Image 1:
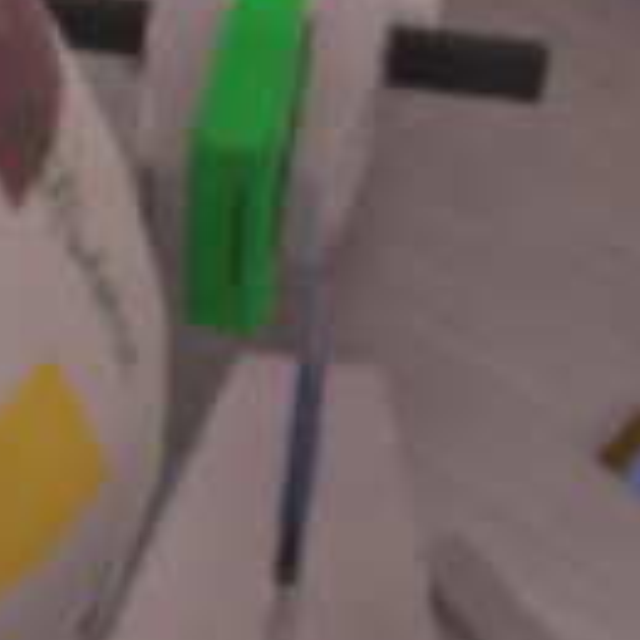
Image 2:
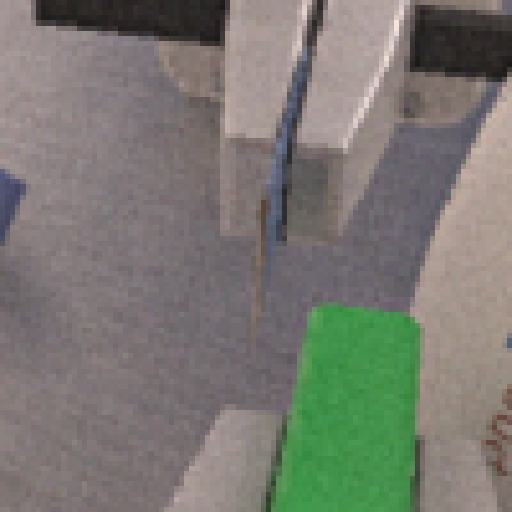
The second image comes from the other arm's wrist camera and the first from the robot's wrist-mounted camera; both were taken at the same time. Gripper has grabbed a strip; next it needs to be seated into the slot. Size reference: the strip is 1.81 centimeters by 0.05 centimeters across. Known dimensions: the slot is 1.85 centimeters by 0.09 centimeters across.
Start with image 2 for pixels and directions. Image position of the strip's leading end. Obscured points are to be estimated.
(252, 298)

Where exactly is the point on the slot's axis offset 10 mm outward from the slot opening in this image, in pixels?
(350, 365)

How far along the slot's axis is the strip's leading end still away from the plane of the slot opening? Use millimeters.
12.0 mm

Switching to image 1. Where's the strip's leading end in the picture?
(323, 264)

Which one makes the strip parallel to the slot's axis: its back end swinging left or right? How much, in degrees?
0°

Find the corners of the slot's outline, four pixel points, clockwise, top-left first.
(236, 187), (242, 187), (235, 292), (229, 291)

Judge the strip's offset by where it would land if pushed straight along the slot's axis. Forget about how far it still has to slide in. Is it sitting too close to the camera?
Yes

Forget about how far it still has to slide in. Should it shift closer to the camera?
No

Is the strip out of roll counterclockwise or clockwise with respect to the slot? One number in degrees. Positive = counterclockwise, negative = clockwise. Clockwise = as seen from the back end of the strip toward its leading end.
-1

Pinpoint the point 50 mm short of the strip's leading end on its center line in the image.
(288, 561)

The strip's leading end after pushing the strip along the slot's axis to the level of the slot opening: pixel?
(329, 213)

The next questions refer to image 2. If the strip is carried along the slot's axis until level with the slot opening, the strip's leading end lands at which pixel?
(236, 359)

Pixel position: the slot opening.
(343, 419)

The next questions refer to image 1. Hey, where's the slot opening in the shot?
(236, 241)
